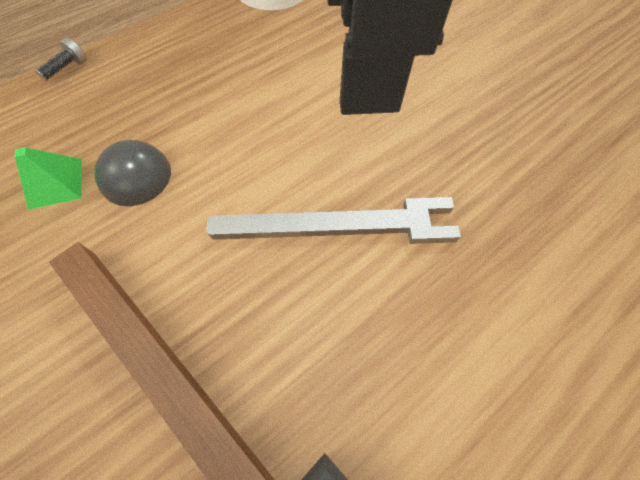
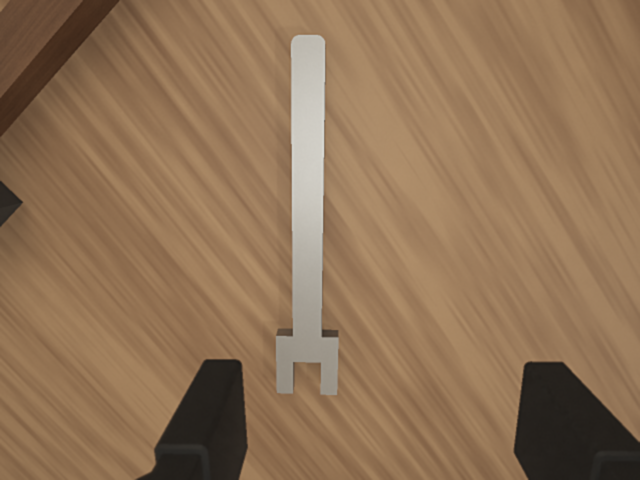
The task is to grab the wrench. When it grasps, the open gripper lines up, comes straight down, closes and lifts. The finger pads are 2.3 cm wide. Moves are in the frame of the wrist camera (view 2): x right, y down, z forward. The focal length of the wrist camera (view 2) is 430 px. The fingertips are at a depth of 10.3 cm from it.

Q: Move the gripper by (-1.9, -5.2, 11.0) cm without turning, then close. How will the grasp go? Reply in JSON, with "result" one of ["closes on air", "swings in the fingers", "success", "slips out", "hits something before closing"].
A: {"result": "closes on air"}
